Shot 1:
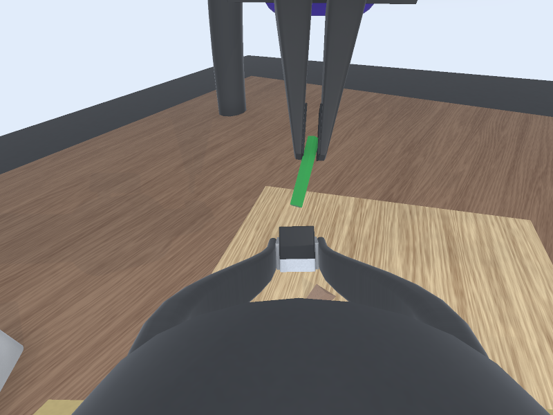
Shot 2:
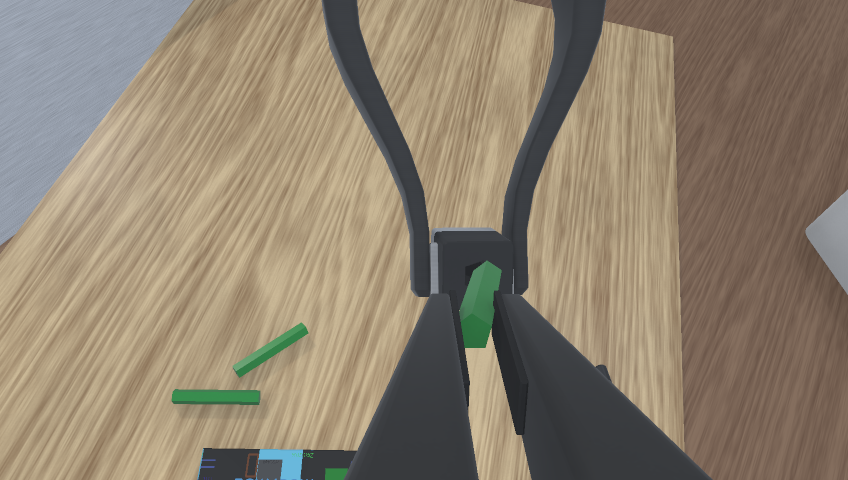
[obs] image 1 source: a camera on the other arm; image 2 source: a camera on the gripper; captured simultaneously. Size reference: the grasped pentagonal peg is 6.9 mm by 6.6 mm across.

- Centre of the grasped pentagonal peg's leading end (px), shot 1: [295, 206]
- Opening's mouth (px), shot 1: [296, 226]
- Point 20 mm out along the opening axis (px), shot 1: [295, 191]
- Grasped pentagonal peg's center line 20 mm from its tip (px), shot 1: [304, 172]
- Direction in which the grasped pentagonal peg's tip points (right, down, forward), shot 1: [-0.26, 0.96, -0.09]
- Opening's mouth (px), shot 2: [478, 275]
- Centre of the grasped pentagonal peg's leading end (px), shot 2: [487, 274]
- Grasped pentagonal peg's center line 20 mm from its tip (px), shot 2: [481, 299]
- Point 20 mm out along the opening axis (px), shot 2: [495, 295]
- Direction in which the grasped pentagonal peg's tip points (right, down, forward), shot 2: [0.17, -0.20, 0.97]
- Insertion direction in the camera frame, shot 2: [-0.11, -0.16, 0.98]
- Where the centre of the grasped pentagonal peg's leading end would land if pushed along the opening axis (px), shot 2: [478, 265]
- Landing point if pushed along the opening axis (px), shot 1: [296, 226]

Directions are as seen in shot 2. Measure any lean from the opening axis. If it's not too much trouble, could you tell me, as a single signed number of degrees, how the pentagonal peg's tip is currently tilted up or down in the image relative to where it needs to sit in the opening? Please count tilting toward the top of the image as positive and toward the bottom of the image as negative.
+2°

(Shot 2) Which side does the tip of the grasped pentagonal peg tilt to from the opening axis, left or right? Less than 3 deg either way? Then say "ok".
Right

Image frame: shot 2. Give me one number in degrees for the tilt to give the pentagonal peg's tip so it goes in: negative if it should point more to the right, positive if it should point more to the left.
+16°

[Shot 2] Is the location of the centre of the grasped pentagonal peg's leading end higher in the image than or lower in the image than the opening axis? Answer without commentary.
Higher

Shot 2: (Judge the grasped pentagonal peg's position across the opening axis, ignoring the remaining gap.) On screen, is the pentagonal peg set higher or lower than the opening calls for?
higher

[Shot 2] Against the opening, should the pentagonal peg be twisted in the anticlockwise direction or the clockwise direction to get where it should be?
clockwise

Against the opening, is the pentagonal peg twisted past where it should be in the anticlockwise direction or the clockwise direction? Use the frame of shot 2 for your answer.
anticlockwise

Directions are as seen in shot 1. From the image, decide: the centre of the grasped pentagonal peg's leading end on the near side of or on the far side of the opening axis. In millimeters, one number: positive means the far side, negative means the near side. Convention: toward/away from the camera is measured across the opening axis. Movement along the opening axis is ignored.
-2.9

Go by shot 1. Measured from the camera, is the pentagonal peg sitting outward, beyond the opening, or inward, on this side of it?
Inward

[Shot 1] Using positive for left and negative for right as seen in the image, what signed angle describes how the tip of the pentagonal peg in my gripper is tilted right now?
16°
